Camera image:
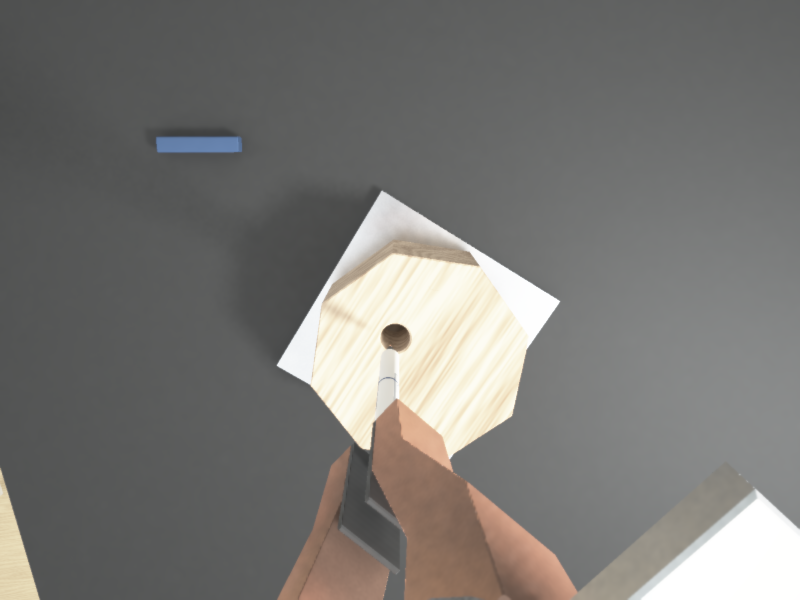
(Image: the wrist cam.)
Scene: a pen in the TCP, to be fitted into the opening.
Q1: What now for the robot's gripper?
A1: It's lined up and straight, so slide it straight in.
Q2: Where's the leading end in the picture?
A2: (390, 345)
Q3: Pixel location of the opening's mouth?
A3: (395, 338)
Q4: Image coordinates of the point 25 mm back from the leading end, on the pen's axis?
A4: (389, 366)
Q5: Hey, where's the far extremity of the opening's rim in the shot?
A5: (394, 352)
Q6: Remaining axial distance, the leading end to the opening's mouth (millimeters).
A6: 9.5 mm
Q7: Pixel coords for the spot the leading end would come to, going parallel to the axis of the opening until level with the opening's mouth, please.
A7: (390, 338)
